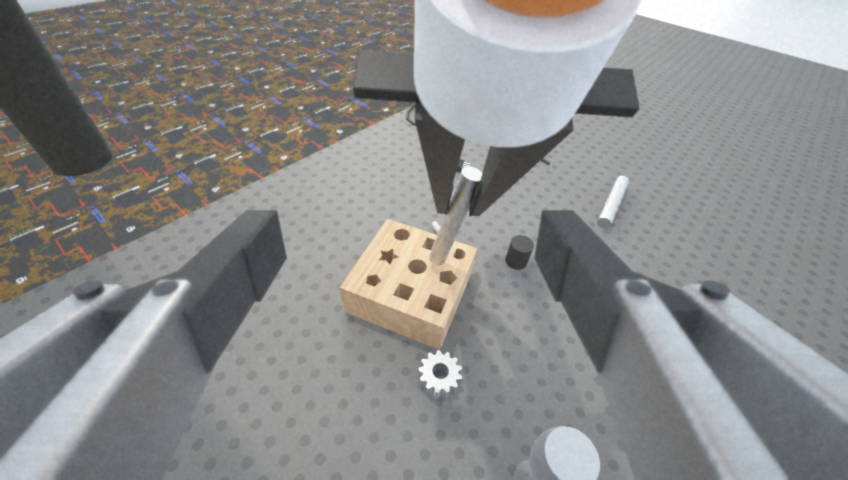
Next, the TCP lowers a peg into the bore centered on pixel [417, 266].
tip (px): (437, 258)
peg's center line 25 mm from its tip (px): (446, 236)
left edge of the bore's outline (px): (408, 265)
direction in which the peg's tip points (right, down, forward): [-0.23, 0.66, 0.72]
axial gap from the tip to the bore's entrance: 8.7 mm
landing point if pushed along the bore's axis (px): (436, 265)
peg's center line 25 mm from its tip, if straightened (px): (440, 235)

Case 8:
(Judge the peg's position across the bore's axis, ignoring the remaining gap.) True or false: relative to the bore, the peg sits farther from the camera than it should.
True

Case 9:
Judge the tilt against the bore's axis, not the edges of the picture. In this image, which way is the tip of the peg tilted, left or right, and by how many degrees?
Left, 10 degrees

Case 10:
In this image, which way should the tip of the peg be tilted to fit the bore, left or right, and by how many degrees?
Right, 10 degrees
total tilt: 10°
